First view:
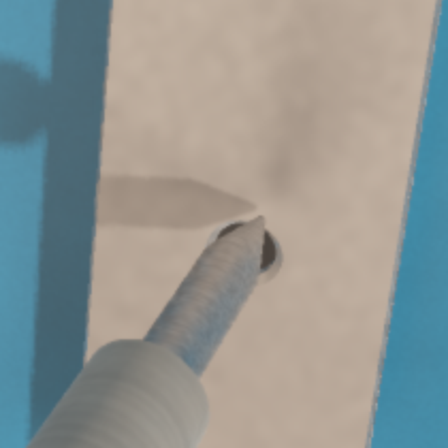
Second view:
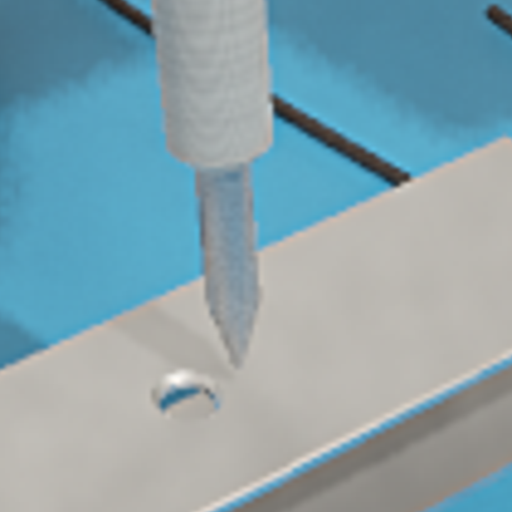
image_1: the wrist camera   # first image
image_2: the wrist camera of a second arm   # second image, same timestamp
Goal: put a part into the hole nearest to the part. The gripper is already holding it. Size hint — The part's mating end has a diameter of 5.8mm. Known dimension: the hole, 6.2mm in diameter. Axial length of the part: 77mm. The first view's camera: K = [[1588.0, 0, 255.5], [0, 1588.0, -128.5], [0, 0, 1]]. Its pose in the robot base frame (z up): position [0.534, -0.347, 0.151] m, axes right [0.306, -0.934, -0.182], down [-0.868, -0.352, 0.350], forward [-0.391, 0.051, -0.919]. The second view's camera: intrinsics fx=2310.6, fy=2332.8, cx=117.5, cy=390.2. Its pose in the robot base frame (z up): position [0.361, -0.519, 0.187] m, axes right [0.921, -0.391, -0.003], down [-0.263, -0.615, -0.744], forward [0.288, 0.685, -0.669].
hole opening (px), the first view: (244, 253)
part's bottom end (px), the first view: (261, 219)
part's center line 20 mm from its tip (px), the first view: (182, 340)
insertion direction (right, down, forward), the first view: [0.18, -0.35, 0.92]
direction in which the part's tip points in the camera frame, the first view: [0.34, -0.32, 0.88]
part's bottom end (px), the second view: (239, 368)
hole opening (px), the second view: (187, 396)
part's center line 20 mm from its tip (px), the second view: (225, 206)
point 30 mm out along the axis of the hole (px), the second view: (192, 169)
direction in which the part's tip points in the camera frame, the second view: [0.10, 0.82, 0.56]
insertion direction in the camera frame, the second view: [0.00, 0.74, 0.67]
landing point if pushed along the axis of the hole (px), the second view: (238, 382)
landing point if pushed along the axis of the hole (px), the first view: (265, 207)
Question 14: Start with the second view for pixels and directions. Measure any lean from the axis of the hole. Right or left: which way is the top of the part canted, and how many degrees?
Left, 6 degrees
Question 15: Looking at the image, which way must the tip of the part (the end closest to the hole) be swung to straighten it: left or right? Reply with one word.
left
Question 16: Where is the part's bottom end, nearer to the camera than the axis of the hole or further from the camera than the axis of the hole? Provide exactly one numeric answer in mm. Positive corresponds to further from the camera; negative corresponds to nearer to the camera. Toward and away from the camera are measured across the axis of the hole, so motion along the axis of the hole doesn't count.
+2.4
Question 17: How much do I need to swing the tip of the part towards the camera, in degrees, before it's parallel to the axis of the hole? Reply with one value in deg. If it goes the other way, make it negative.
-7
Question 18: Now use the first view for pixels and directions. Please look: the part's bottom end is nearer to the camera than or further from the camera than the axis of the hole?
nearer
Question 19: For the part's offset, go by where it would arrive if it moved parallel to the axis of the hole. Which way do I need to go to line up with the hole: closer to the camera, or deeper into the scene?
Deeper into the scene.
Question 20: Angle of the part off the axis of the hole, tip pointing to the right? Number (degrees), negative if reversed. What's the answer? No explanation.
+9
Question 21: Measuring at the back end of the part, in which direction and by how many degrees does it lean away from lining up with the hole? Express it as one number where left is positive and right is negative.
+9°
